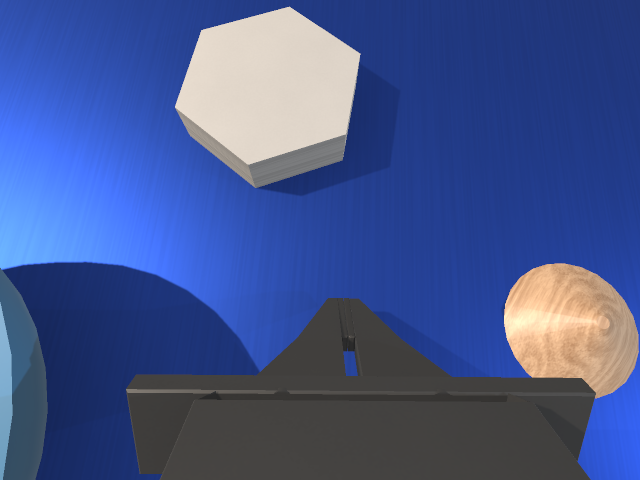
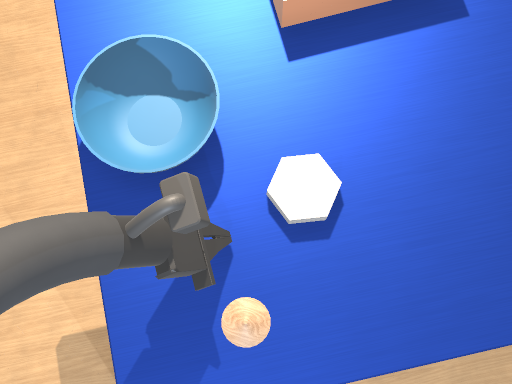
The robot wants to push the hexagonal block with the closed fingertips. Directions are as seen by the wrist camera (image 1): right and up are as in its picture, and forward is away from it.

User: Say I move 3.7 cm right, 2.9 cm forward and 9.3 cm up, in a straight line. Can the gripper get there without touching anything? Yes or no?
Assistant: Yes

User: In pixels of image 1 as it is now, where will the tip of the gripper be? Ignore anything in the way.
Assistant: (422, 84)
